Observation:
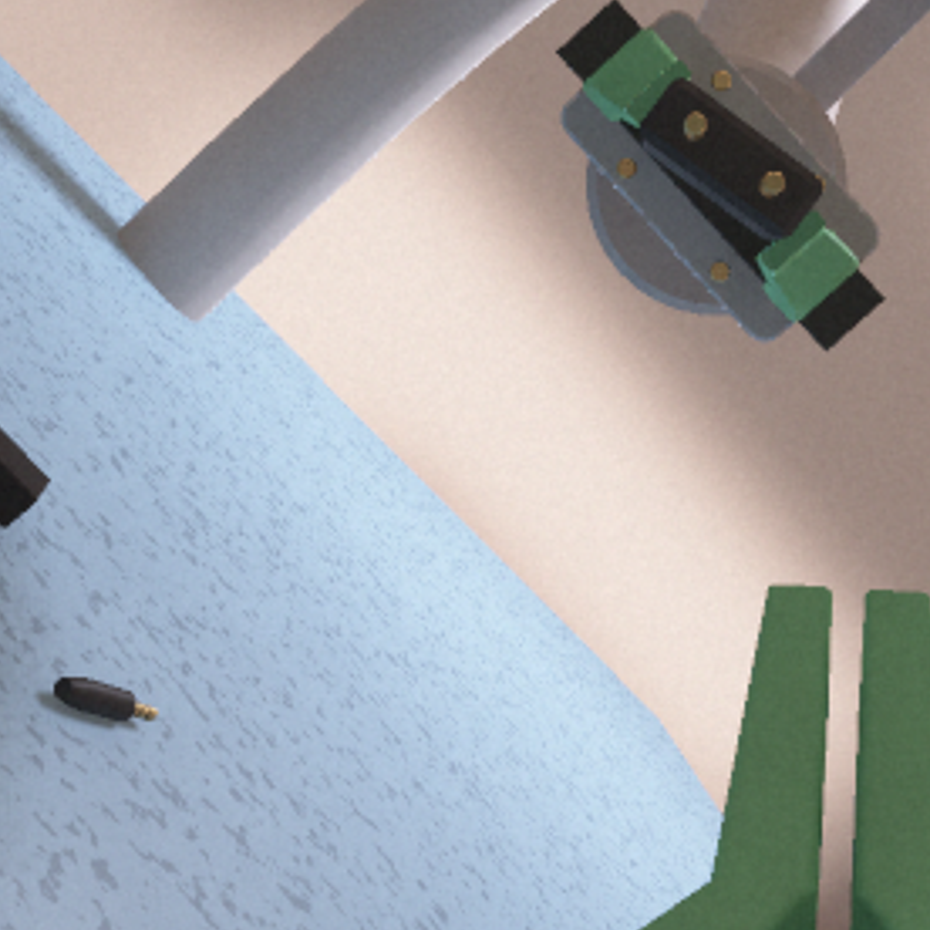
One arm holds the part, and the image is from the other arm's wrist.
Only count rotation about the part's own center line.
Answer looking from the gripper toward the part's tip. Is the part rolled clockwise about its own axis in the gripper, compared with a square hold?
Yes
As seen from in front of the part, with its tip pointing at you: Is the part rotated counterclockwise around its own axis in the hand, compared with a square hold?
Yes
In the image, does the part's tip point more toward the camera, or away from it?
Toward
